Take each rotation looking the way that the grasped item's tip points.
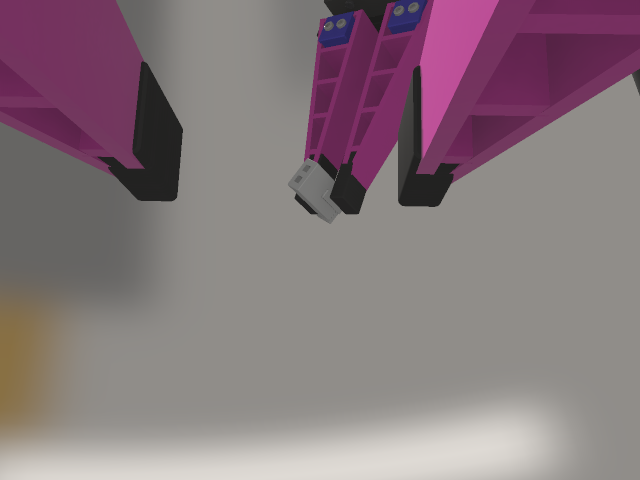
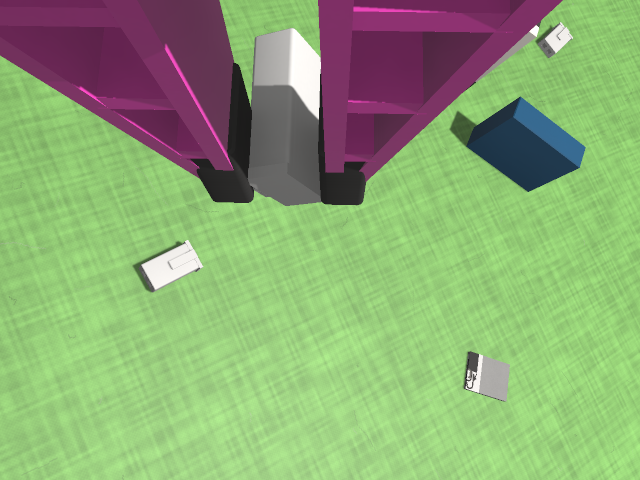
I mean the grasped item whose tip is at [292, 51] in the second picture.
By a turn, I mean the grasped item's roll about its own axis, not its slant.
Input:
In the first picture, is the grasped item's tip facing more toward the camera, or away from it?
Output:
Toward
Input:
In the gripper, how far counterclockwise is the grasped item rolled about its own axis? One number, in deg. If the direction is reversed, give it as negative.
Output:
+24
